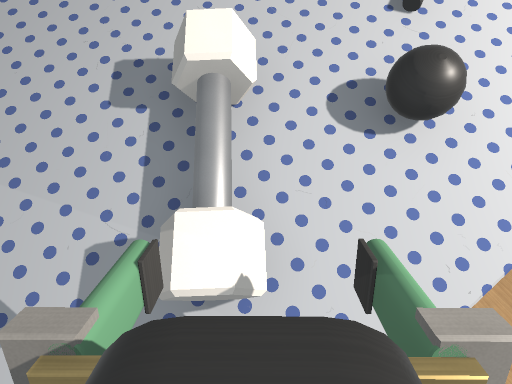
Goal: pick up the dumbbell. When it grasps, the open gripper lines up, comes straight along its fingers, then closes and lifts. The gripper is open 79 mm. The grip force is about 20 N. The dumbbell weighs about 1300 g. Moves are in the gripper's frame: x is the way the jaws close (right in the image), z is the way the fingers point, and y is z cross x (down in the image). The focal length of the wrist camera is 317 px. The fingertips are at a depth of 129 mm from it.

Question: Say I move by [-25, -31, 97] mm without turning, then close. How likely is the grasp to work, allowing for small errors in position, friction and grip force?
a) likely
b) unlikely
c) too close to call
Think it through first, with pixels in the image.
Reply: Open fingertips: [162, 145] and [280, 144]
Their height above the table: 24 mm
Way in: clear.
The fingers overlap it by 28 mm from their tips.
Width at the pads: 24 mm
Once gripped, the pads press on it head-on.
Weight: about 1300 g
Center of mass: [213, 146]
The pads can hold that.
Answer: a

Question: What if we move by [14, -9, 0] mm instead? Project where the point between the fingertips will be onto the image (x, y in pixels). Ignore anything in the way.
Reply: [292, 244]

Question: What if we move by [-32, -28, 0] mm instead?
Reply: [172, 198]
